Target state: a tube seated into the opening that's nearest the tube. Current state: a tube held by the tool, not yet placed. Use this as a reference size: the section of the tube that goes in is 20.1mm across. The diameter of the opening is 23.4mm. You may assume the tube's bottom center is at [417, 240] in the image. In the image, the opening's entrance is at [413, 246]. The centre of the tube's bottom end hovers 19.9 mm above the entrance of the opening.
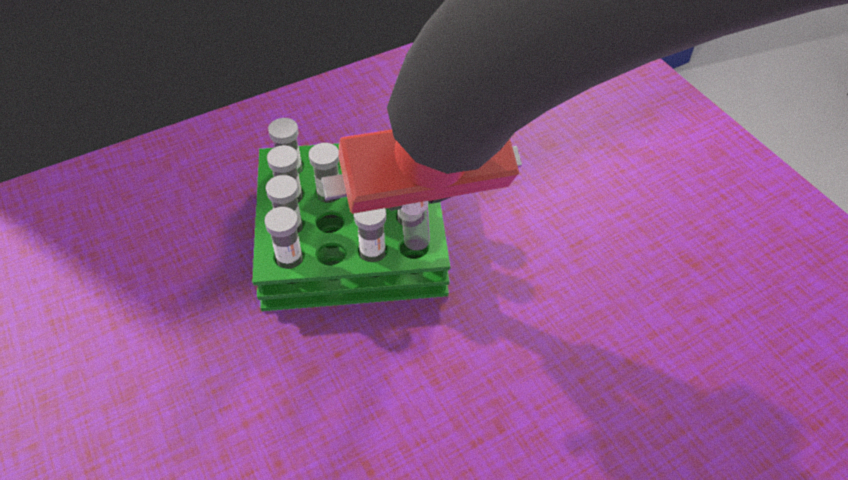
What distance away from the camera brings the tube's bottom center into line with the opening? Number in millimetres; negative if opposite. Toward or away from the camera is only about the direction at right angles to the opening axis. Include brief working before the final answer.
Bottom at [417, 240], opening at [413, 246]
Gap along the axis ≈ 19.9 mm
Pushed straight in, it lands at [417, 256]
Its miss has a component of 9.6 px nearer to the camera
Scale that way ≈ 0.98 px/mm
Offset = 9.6 / 0.98 = 9.8 mm
Final answer: 9.8
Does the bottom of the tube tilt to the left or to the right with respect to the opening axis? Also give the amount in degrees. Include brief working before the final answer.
Bottom at [417, 240]
30 mm back along its center line: [415, 215]
If it were straight, that would be at [417, 216]
The difference has a component of 2.1 px to the left
At about 1.33 px/mm, that's 2.1 / 1.33 = 1.6 mm
Its rear end leans asin(1.6 / 30) = 3° that way, so its bottom points to the right
Final answer: 3 deg right
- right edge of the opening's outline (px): [428, 246]
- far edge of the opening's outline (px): [413, 235]
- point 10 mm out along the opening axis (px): [413, 239]
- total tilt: 4 deg
